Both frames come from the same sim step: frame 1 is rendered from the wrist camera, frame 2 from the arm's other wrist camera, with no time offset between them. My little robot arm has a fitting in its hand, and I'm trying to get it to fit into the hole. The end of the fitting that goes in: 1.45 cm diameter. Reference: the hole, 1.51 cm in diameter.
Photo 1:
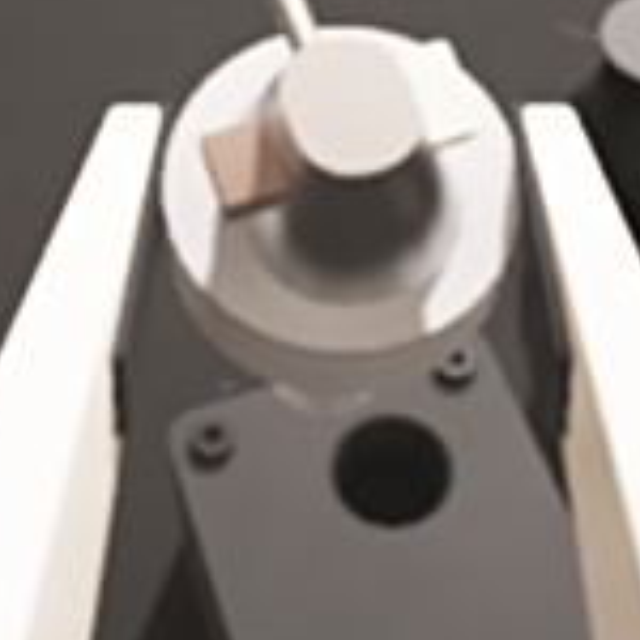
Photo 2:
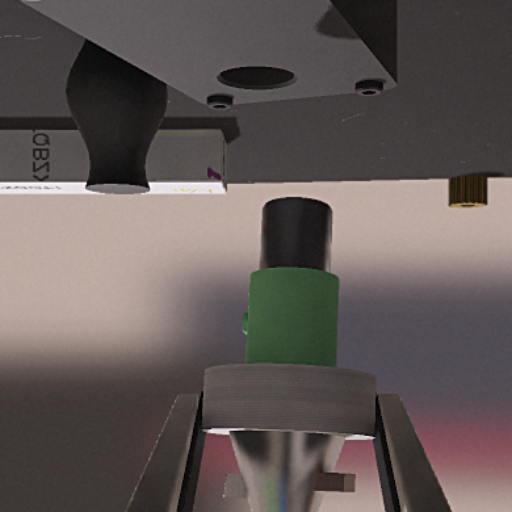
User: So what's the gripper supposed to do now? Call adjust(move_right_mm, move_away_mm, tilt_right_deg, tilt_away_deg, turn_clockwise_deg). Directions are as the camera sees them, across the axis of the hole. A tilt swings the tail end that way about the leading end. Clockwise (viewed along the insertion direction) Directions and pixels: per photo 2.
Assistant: adjust(-8.2, -0.9, 3, 10, 0)
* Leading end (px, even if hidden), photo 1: (326, 356)
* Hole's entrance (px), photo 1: (391, 471)
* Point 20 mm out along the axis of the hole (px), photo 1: (394, 391)
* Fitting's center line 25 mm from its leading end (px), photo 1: (334, 271)
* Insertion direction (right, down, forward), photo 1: [0.00, 0.68, 0.73]
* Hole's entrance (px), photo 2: (257, 78)
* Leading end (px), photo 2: (297, 208)
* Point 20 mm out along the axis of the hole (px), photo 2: (257, 177)
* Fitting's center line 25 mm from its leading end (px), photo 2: (292, 327)
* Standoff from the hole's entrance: 26.1 mm
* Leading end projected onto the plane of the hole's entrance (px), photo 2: (297, 79)
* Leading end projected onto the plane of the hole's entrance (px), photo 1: (327, 464)
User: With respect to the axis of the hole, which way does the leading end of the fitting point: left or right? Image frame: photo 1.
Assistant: Left
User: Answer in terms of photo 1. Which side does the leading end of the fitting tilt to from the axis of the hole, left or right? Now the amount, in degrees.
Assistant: 3 degrees left
